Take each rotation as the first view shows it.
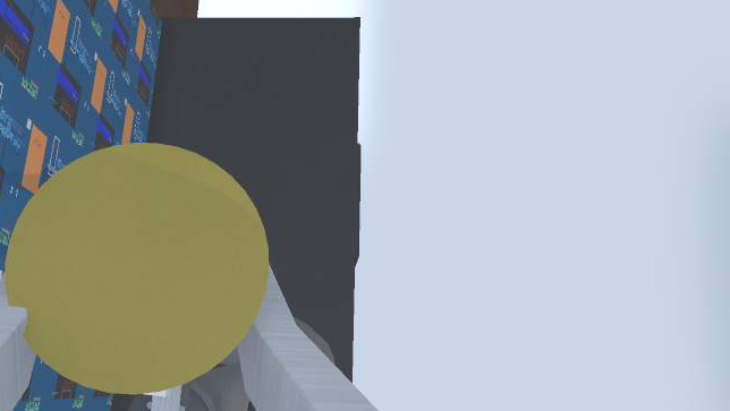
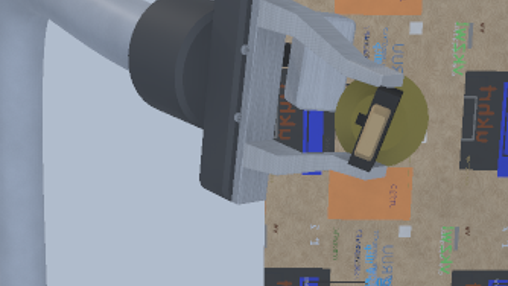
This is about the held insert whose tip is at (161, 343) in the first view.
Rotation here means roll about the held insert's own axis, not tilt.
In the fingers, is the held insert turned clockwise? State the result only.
no
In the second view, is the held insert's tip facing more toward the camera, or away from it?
toward
